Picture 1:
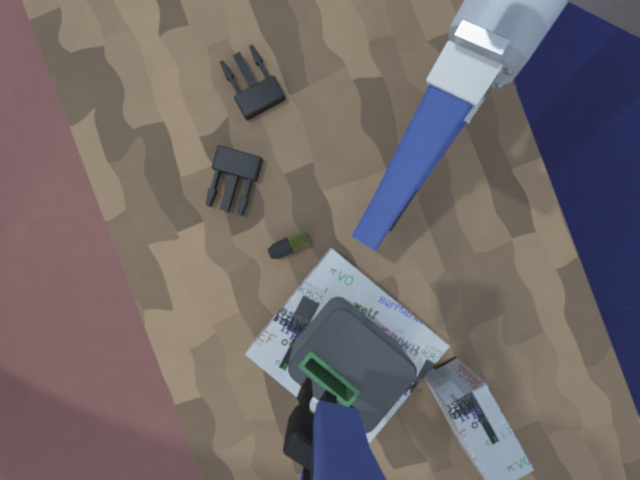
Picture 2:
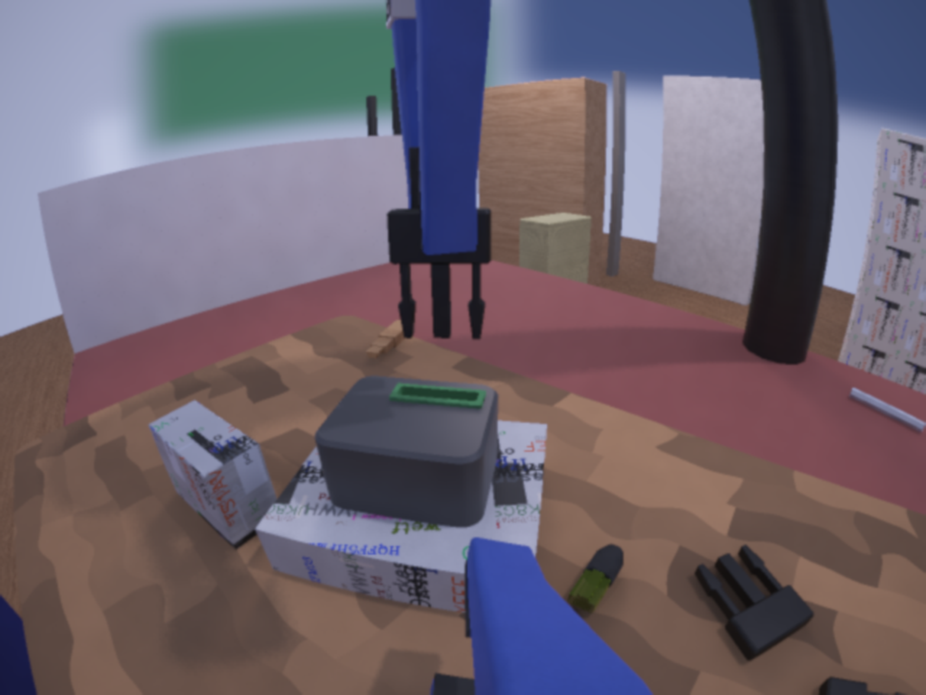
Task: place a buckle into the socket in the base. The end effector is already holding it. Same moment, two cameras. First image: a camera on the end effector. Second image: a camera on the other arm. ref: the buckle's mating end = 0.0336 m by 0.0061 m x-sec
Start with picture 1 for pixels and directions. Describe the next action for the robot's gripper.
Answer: Twist the buckle 7° clockwise, as seen from its tail end. Shift the buckle 0.0013 m right and 0.0044 m farther from the camera. Then push it straight in.
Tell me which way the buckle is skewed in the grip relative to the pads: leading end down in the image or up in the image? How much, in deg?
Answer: Unclear from this view: probably between 22° up and 8° down. I'd look again from closer, or from another side.
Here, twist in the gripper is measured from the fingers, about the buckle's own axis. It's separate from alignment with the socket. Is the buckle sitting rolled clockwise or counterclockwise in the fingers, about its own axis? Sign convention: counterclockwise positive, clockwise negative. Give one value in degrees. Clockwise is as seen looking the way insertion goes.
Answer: -20
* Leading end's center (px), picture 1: (328, 397)
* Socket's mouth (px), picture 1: (329, 379)
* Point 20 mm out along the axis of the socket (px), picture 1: (330, 397)
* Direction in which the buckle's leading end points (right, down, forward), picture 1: [0.01, 0.01, 1.00]
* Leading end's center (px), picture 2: (442, 335)
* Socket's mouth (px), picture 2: (437, 393)
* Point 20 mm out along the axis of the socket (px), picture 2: (435, 350)
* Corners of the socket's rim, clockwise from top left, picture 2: (401, 385), (479, 392), (476, 401), (395, 394)
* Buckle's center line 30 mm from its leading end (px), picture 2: (440, 261)
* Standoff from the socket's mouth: 0.0279 m
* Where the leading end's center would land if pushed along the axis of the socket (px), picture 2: (445, 396)
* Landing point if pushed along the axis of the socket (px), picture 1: (326, 372)
